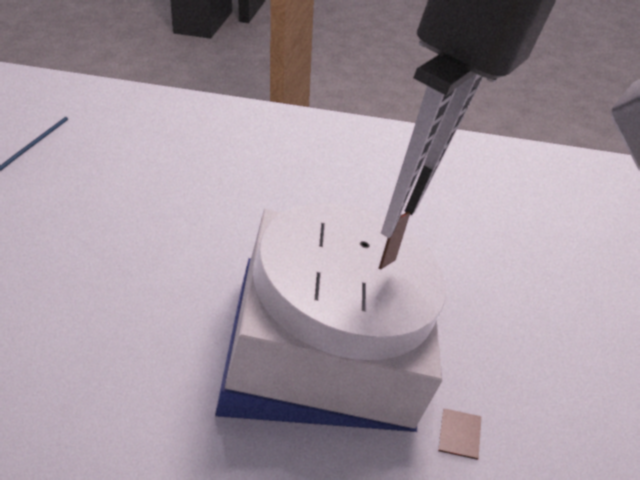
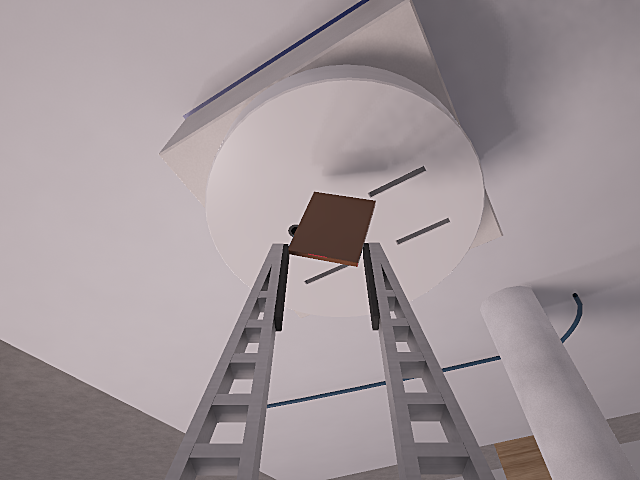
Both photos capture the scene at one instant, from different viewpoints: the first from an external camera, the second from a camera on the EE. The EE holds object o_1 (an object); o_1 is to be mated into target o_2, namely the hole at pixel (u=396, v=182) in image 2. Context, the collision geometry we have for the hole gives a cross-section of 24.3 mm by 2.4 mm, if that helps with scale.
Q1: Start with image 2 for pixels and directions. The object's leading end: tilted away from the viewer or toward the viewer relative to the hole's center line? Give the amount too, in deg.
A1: Toward, 6 degrees

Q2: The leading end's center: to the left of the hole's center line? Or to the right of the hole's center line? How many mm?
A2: Left, 21.0 mm

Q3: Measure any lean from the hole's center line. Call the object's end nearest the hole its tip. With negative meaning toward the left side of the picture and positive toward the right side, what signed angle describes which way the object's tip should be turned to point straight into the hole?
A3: -18°

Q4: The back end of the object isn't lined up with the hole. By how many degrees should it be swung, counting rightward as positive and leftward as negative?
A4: +18°

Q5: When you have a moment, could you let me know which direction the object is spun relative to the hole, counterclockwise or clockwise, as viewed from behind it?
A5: Clockwise

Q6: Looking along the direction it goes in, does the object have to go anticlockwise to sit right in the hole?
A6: Yes

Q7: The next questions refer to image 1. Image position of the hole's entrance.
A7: [363, 296]

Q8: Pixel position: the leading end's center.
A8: [387, 264]

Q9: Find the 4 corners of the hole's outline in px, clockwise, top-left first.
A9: [362, 282], [366, 283], [365, 311], [361, 310]

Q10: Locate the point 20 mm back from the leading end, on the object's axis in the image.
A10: [396, 234]

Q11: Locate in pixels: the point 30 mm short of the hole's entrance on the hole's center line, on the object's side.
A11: [379, 259]

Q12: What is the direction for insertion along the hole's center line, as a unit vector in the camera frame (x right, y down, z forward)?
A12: [-0.25, 0.74, 0.63]

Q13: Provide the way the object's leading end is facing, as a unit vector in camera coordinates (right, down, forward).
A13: [-0.24, 0.91, 0.35]

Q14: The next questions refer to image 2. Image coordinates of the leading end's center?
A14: [344, 197]

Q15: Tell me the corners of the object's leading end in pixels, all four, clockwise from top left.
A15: [314, 191], [375, 200], [375, 204], [314, 195]

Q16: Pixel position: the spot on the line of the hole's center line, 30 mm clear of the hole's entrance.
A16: [409, 223]

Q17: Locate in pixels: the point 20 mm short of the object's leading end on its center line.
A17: [331, 233]

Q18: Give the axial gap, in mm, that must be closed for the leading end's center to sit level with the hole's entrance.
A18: 12.0 mm

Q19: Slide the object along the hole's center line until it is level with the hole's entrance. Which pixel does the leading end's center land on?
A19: [343, 182]

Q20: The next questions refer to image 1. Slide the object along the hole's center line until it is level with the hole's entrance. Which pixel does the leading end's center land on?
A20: [381, 279]

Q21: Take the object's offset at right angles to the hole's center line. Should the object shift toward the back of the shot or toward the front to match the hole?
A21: Toward the front

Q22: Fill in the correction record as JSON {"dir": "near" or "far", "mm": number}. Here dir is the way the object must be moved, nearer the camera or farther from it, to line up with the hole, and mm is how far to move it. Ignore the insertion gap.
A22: {"dir": "near", "mm": 21.0}

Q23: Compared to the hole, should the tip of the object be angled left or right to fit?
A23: Left.
